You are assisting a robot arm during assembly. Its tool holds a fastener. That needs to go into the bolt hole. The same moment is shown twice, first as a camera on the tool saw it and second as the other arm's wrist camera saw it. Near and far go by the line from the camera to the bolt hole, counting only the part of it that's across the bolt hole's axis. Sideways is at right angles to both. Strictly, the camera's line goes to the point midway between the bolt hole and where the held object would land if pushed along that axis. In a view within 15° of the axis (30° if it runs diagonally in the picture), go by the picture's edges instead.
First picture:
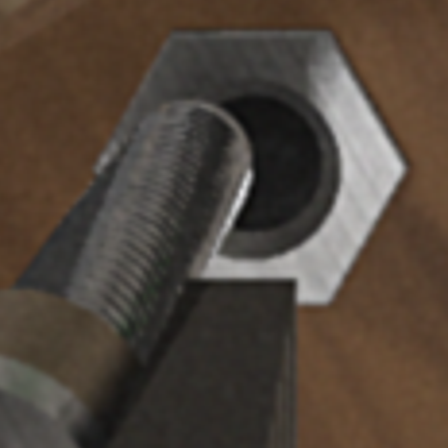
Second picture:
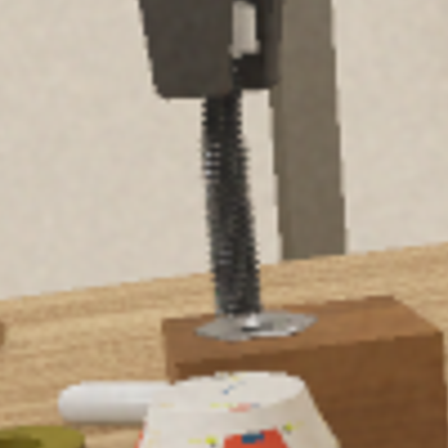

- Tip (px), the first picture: (189, 162)
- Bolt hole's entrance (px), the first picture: (250, 170)
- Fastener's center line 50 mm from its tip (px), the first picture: (50, 380)
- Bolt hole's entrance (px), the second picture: (255, 323)
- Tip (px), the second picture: (239, 314)
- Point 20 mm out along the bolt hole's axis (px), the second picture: (248, 238)
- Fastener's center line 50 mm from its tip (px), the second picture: (219, 96)
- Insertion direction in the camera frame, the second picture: [0.05, 0.97, 0.23]
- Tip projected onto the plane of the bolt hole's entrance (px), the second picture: (240, 328)
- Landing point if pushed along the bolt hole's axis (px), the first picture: (195, 151)
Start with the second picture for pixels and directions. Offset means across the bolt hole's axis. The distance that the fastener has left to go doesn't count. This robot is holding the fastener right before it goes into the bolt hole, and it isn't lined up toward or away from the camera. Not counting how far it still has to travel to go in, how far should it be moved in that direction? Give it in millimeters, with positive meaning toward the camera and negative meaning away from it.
-4.0 mm
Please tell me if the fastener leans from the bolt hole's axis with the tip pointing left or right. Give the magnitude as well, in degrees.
Right, 1°
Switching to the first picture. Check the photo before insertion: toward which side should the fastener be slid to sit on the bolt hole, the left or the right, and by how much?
The right, 5.3 mm
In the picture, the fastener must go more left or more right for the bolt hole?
More right
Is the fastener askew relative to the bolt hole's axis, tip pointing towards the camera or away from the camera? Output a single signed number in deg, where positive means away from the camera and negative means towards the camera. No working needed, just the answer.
0
